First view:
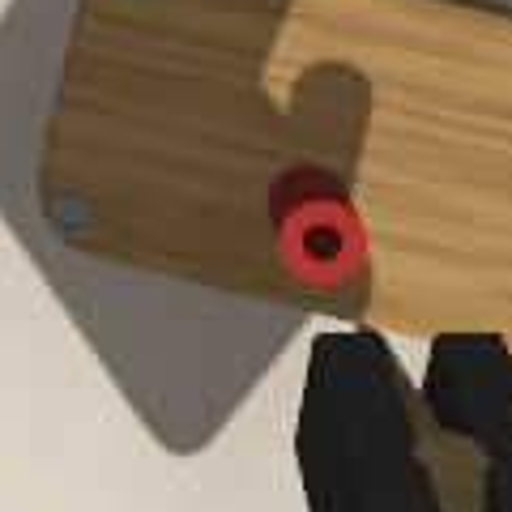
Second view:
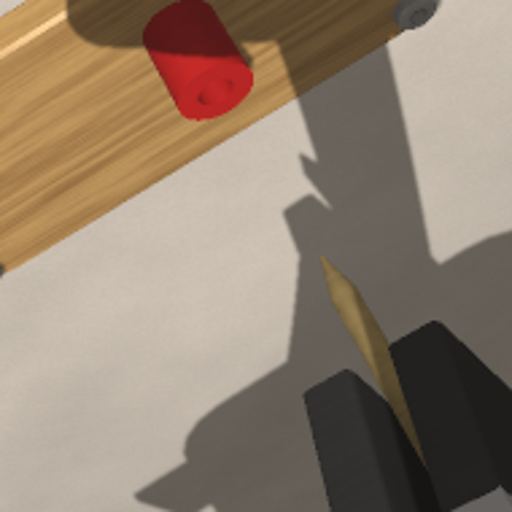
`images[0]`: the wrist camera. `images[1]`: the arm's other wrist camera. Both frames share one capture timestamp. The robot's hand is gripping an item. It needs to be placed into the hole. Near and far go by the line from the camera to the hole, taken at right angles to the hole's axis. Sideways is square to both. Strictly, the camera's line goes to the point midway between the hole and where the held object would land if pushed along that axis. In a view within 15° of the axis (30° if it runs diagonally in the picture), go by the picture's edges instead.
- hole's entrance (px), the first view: [322, 242]
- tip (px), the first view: [358, 324]
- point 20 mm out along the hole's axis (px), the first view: [352, 320]
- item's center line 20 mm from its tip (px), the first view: [409, 410]
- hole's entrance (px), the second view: [215, 92]
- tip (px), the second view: [322, 256]
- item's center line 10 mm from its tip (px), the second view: [367, 335]
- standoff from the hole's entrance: 25 mm
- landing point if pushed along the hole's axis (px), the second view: [228, 95]
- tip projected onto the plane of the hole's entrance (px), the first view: [319, 224]

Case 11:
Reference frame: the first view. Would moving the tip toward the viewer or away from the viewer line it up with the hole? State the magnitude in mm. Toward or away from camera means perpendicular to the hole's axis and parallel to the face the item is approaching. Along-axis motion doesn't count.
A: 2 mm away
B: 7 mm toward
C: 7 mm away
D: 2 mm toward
A

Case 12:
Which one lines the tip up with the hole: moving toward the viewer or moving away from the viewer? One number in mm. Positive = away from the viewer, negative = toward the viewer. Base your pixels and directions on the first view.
2

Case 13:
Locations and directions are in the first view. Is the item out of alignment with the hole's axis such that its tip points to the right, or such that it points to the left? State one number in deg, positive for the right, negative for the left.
-4

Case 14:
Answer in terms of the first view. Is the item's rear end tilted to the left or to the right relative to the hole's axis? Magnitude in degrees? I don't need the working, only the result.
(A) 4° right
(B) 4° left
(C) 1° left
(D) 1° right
A

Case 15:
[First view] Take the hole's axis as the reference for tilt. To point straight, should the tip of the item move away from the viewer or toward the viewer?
toward
